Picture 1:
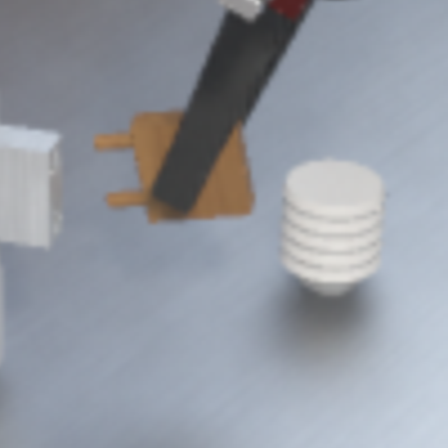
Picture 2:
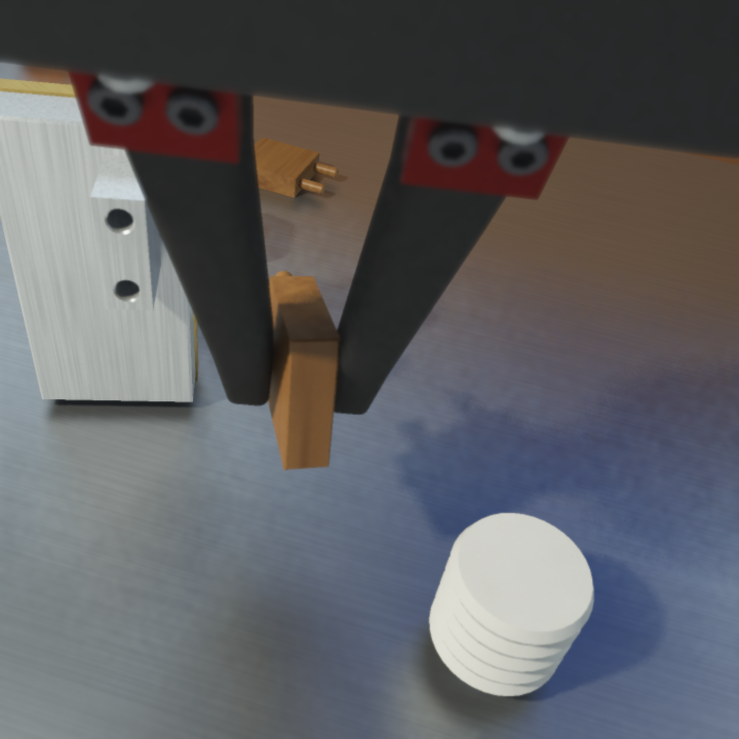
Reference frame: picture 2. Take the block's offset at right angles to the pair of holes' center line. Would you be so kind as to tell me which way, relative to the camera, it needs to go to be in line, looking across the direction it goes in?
Toward the camera
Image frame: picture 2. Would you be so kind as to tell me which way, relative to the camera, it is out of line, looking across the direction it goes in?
Away from the camera
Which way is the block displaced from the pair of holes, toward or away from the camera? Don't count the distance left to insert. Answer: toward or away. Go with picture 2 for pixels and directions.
away
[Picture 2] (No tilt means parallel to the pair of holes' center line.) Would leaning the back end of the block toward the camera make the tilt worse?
Yes
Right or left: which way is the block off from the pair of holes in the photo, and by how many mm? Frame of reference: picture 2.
Right, 37 mm
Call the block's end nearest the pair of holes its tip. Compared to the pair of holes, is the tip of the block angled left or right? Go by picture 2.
Left.
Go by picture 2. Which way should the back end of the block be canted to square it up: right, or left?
It should be canted left.
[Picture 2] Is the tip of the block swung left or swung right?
It's swung left.
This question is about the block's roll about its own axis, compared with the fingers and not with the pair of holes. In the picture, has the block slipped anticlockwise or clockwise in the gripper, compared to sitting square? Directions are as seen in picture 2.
anticlockwise
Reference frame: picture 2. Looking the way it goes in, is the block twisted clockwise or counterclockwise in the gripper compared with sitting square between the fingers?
It's twisted counterclockwise in the gripper.
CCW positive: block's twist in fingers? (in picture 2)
+2°
